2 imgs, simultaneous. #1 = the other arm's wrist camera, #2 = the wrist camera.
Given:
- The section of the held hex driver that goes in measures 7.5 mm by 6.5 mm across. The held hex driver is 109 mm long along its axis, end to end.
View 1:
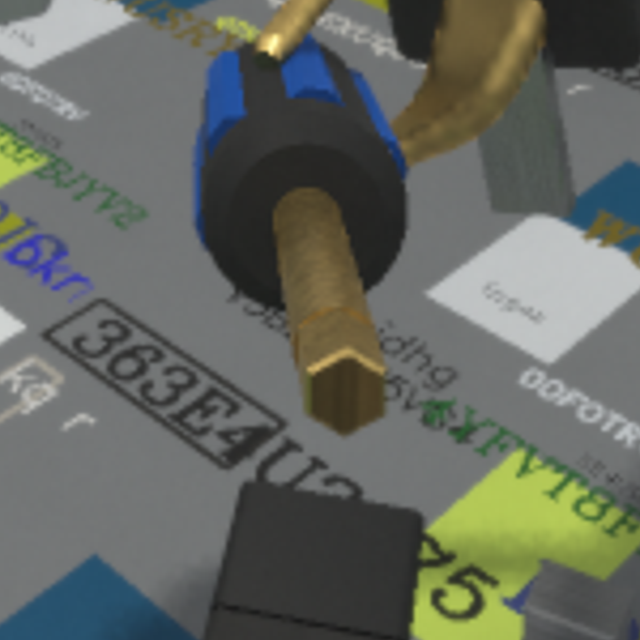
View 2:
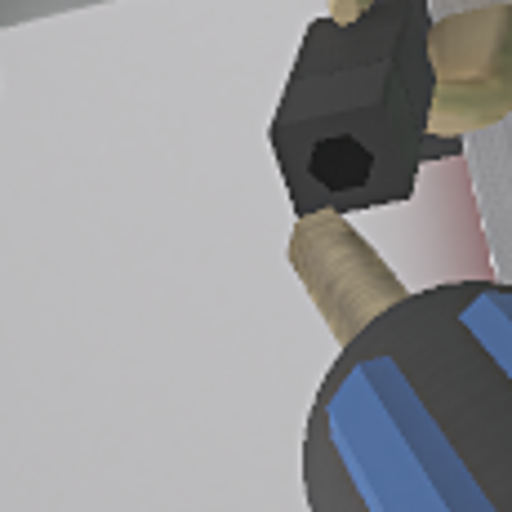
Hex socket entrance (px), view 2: (340, 163)
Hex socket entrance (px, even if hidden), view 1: (327, 563)
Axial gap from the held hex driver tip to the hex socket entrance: 17 mm
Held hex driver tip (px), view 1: (346, 394)
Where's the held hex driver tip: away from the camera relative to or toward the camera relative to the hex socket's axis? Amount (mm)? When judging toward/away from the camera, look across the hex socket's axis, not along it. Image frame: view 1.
Away, 1 mm
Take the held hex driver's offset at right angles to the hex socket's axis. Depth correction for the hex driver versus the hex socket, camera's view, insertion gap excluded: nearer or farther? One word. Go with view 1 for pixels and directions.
nearer
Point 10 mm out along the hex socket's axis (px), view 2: (326, 214)
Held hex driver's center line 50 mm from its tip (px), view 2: (447, 422)
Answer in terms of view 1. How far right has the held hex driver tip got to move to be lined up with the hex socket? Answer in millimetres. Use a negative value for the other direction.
1
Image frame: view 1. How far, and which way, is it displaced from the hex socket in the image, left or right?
1 mm left
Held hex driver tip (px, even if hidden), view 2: (320, 241)
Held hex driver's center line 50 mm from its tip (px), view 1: (306, 219)
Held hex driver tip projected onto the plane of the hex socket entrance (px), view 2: (345, 154)
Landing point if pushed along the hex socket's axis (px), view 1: (313, 568)
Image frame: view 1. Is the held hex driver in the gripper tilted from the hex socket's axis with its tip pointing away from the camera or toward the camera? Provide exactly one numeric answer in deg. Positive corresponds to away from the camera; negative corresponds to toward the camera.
-26
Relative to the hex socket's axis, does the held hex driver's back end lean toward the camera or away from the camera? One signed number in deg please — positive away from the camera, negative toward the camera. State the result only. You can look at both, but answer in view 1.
26
